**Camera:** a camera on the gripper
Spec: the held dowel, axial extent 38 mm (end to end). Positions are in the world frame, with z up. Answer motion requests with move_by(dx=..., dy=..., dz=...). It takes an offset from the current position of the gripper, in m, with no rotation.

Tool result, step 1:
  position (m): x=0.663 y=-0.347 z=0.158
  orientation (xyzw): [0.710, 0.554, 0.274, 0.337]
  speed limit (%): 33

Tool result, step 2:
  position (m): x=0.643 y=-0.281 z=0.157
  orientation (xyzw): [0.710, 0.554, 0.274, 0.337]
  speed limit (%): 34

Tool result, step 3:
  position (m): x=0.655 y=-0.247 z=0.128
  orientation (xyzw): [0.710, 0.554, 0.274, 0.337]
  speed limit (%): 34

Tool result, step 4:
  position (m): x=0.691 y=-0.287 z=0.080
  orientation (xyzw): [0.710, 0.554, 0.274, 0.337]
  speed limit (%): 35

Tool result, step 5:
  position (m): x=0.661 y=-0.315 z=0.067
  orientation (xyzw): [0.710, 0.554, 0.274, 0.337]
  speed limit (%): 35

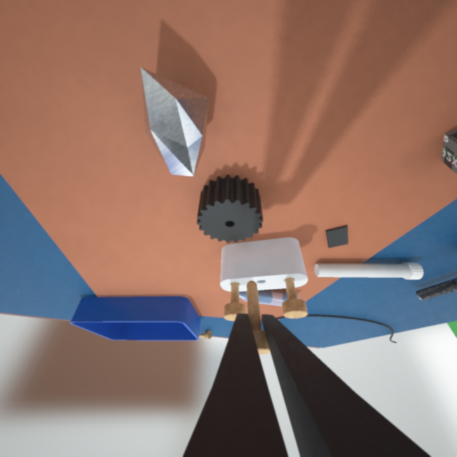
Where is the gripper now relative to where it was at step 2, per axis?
x=0.018 y=-0.034 z=-0.090
